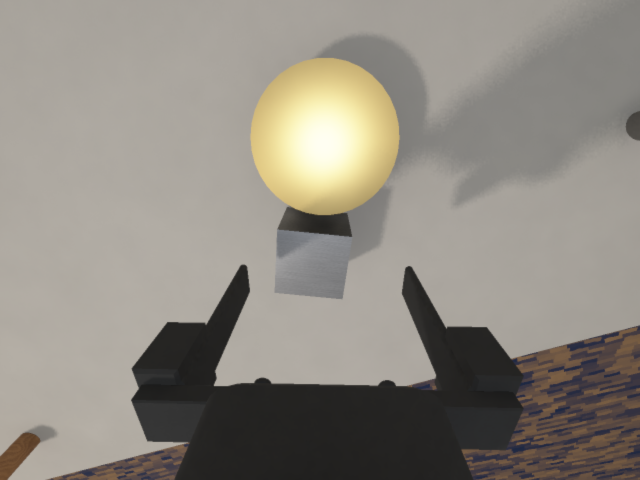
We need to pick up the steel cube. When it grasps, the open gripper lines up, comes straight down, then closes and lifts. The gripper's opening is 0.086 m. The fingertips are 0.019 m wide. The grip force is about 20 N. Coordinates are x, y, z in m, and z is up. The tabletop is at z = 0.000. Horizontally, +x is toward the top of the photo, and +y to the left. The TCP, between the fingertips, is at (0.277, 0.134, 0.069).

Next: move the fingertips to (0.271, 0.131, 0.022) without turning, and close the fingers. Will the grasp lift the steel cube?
Yes.
